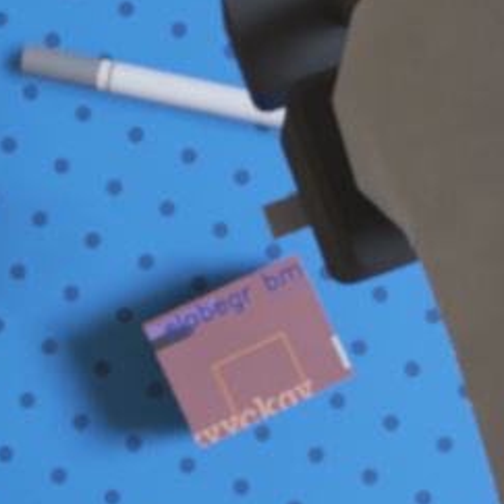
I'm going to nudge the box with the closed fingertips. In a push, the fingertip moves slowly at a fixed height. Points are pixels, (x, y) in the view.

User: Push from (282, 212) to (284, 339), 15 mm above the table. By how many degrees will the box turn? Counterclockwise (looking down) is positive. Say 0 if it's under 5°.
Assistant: -29
